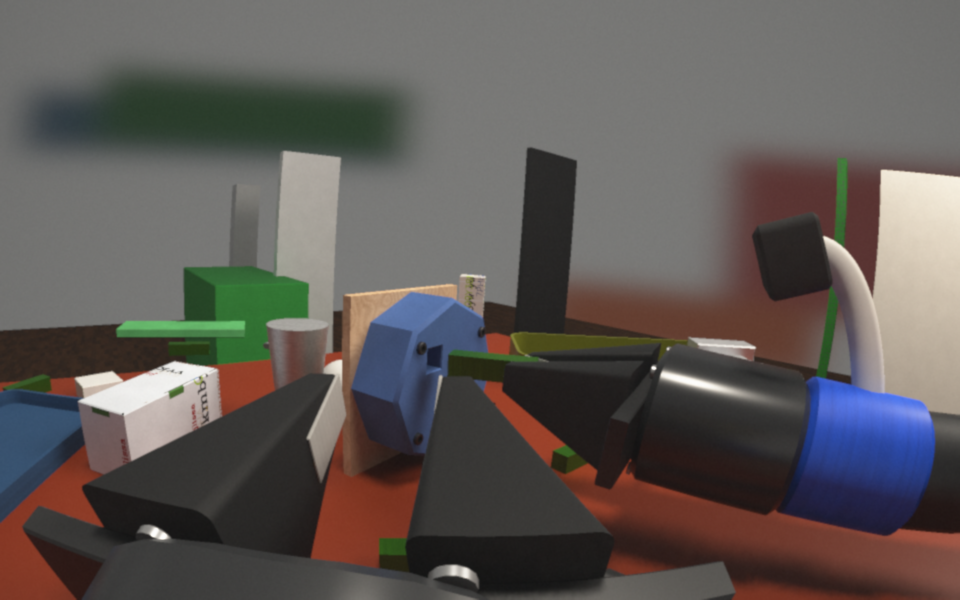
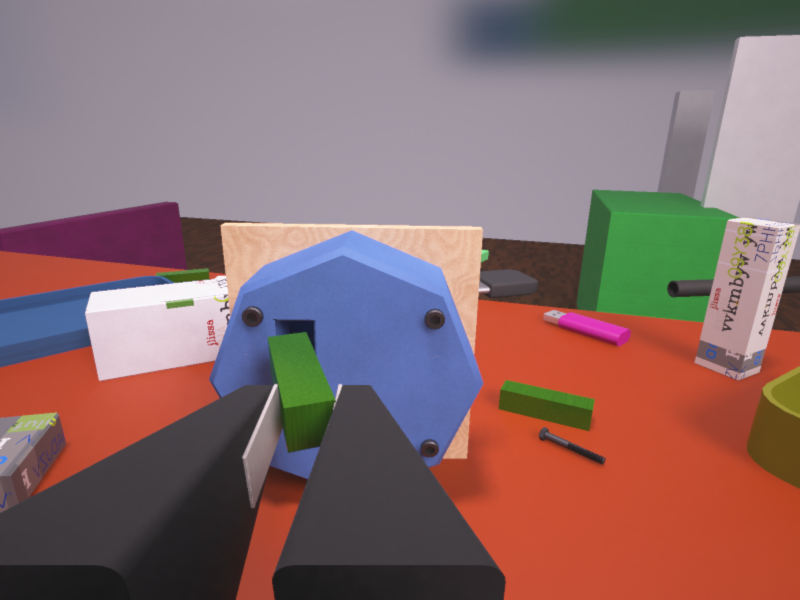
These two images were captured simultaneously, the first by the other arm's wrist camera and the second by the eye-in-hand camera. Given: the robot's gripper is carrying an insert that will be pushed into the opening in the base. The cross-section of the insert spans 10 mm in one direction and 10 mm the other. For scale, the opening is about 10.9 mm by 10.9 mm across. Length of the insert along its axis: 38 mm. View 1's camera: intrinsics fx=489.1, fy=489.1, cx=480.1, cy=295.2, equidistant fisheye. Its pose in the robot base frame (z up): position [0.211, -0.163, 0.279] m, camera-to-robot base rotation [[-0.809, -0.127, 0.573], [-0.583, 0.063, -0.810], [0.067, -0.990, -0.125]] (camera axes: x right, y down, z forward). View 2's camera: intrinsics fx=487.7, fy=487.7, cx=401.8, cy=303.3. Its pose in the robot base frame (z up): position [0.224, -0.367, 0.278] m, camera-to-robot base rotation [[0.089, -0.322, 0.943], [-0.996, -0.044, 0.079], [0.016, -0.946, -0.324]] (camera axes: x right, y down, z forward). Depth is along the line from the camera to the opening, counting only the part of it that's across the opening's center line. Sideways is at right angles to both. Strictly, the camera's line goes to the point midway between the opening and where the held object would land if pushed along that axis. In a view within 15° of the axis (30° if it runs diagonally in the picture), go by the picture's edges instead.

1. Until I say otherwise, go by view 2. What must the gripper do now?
Swing the insert's rear end 16° left and 10° away from the camera, pivoting on its tip. Then slide it straight in.

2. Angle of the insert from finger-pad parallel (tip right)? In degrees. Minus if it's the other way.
-19

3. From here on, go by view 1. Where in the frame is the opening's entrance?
(434, 359)

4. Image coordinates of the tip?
(450, 362)

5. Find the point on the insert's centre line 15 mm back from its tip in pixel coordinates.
(484, 366)

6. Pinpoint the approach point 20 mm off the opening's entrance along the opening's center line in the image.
(472, 367)

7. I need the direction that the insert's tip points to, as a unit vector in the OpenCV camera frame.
[-0.98, -0.07, 0.19]

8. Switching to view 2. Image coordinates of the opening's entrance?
(294, 339)

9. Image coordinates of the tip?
(288, 351)

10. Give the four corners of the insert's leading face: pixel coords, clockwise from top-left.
(267, 336), (306, 332), (308, 366), (270, 371)

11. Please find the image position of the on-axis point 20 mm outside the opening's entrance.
(278, 371)

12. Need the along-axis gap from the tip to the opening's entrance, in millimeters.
8.6

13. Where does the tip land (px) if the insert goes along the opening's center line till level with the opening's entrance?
(295, 339)

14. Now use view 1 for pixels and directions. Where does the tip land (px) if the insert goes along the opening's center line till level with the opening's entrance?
(434, 359)
